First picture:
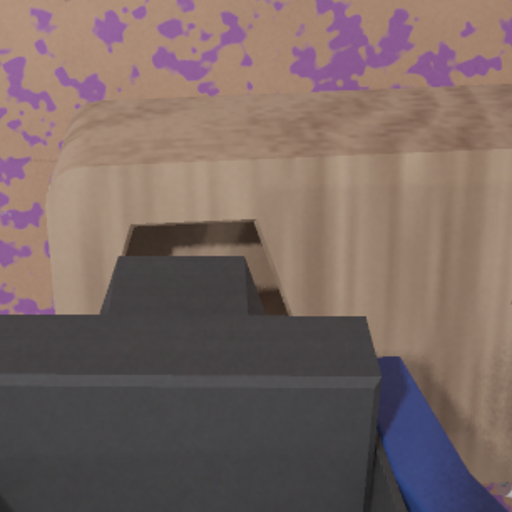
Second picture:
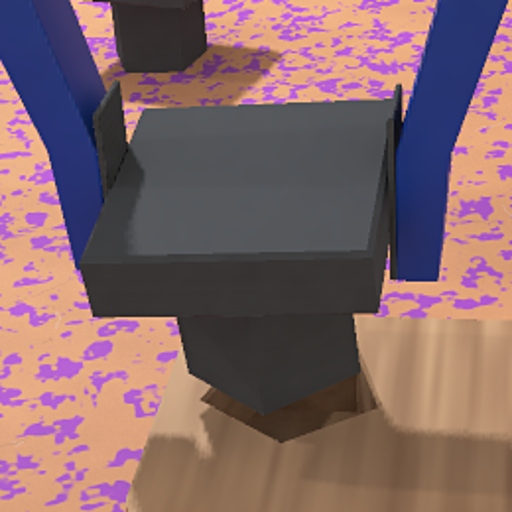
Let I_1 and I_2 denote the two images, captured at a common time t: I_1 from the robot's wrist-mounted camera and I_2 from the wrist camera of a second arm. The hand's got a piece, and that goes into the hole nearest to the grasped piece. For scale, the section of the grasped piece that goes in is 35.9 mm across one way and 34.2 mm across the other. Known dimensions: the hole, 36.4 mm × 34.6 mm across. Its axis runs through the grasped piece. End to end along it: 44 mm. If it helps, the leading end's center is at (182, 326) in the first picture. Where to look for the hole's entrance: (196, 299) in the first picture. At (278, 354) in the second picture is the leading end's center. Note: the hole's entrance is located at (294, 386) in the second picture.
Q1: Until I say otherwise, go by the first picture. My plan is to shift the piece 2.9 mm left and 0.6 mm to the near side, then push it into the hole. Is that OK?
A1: Not yet. That move goes the wrong way. Swing the piece's tail end 4° right and 6° to the near side, pivoting on its leading end. Move the piece 2.9 mm right and 0.6 mm to the near side. Then guide it straight in.
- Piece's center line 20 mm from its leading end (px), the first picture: (179, 404)
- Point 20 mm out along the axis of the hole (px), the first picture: (201, 359)
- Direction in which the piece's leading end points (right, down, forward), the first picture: [0.03, -0.41, 0.91]
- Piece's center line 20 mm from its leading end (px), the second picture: (264, 276)
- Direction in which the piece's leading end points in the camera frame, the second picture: [0.13, 0.75, 0.65]
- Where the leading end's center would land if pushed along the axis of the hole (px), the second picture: (280, 387)
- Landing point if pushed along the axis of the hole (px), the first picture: (181, 303)
